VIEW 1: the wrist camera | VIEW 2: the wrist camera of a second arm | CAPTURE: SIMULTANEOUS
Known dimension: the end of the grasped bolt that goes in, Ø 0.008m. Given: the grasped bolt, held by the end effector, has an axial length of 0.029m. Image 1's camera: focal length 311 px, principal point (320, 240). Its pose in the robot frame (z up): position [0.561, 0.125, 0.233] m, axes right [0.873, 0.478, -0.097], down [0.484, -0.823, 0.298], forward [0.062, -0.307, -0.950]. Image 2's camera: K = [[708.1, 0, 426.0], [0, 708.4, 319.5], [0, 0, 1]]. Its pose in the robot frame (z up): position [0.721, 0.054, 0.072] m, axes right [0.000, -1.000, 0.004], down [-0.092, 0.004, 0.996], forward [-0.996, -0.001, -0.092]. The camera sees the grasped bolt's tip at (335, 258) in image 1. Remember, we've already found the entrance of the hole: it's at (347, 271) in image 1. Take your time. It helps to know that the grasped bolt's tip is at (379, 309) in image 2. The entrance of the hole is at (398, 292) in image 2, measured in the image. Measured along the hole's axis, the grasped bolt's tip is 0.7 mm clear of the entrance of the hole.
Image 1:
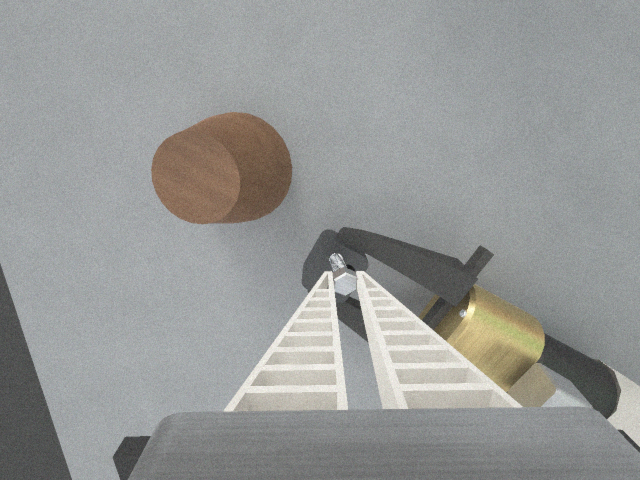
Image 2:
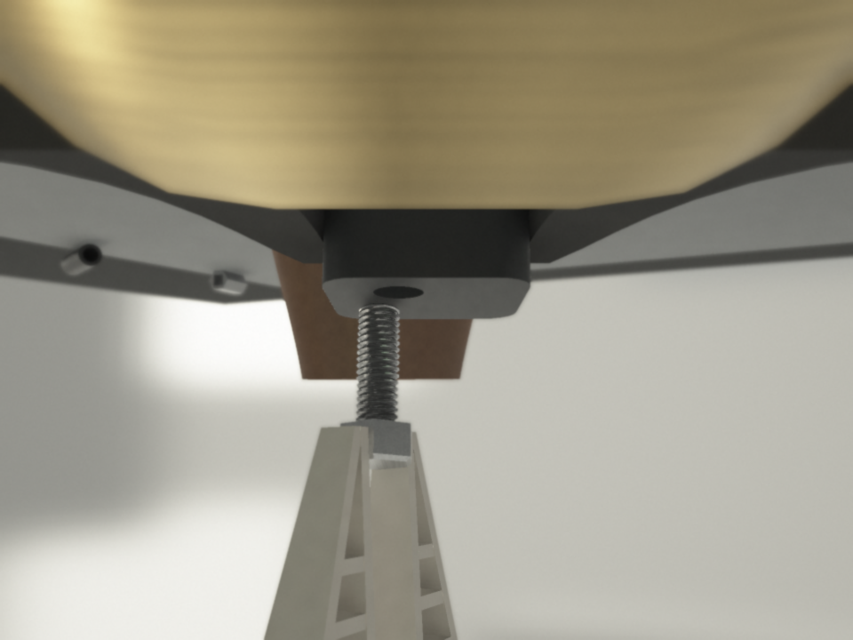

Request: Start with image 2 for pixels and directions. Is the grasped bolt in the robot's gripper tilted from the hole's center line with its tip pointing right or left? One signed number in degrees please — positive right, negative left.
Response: +0.2
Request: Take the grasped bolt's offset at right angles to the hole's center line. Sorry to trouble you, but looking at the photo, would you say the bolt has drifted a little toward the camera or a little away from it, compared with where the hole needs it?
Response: away
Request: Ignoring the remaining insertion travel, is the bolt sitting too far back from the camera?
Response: Yes.
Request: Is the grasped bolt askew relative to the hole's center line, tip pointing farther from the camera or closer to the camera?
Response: farther
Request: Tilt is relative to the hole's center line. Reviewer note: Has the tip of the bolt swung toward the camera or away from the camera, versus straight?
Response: The tip has swung 8.2° away from the camera.
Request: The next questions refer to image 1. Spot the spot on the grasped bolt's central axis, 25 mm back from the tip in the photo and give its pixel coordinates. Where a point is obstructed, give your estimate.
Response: (344, 280)
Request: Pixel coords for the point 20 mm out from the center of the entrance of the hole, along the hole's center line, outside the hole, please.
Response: (351, 287)
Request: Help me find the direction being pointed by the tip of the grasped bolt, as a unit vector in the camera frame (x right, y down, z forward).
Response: [-0.13, -0.41, 0.90]
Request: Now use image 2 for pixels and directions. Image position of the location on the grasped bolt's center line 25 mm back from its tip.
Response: (376, 440)
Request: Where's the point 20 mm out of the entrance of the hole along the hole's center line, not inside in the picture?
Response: (397, 406)
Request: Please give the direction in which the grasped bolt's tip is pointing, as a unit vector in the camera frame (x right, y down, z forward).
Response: [0.00, -0.94, 0.35]
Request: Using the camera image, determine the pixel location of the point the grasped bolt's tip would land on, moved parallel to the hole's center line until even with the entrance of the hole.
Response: (379, 306)
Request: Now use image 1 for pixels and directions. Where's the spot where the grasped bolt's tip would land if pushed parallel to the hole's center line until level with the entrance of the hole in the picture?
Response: (335, 258)
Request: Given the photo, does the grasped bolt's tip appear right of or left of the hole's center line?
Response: left
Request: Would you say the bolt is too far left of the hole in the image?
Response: Yes
